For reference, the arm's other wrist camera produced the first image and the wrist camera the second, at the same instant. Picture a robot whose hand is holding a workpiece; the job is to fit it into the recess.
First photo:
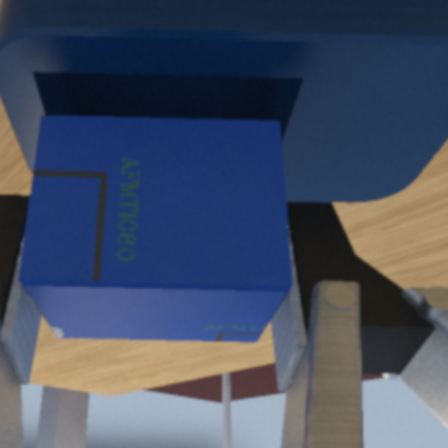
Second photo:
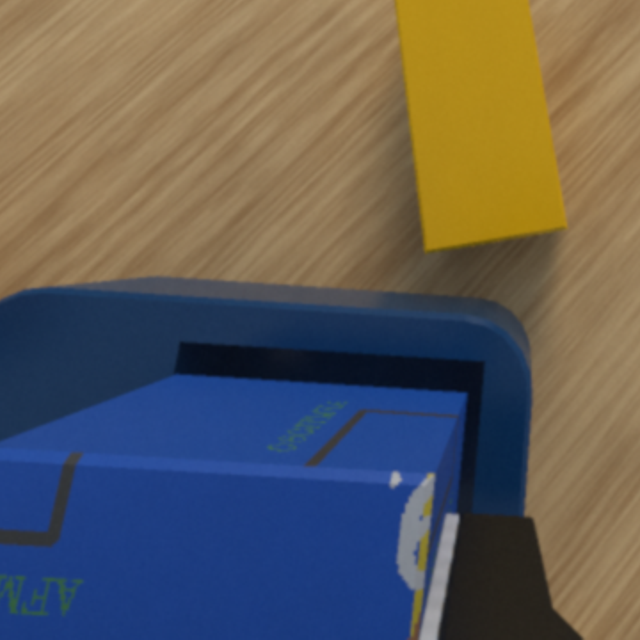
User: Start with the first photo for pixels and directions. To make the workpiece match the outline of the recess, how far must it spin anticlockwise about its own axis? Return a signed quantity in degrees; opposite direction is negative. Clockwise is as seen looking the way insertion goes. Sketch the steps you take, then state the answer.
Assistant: Across its leading end, its midline runs from (60, 162) to (260, 167)
Matched to the recess, that would run from (60, 162) to (260, 167)
So it's rolled about 0°
Final answer: 0
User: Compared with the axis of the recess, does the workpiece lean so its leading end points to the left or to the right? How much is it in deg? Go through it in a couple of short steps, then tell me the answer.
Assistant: Leading end at (160, 164)
30 mm back along its center line: (156, 305)
If it were straight, that would be at (156, 305)
The difference has a component of 0.4 px to the right
At about 5.53 px/mm, that's 0.4 / 5.53 = 0.1 mm
Its back end leans asin(0.1 / 30) = 0° that way
Final answer: 0°
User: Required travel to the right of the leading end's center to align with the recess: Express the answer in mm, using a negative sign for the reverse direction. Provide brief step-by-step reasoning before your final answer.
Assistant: Leading end at (160, 164), recess at (166, 138)
Gap along the axis ≈ 6.5 mm
Pushed straight in, it lands at (161, 138)
Its miss has a component of 5.5 px to the left
Scale that way ≈ 4.8 px/mm
Offset = 5.5 / 4.8 = 1.1 mm
Final answer: 1.1
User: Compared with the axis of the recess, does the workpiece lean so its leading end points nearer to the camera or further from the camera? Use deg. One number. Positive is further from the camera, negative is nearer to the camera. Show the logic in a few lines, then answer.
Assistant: If it were straight, the workpiece would be seen about 57° from end-on
It's seen about 57° from end-on
Its back end leans 57 - 57 = 0°
Final answer: 0
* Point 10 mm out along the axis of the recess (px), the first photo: (165, 180)
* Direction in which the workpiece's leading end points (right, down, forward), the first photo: [0.02, -0.91, 0.41]
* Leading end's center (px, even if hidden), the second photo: (306, 505)
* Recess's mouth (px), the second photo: (314, 485)
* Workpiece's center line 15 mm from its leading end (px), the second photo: (259, 561)
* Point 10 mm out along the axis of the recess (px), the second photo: (288, 515)
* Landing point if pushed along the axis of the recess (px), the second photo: (322, 486)
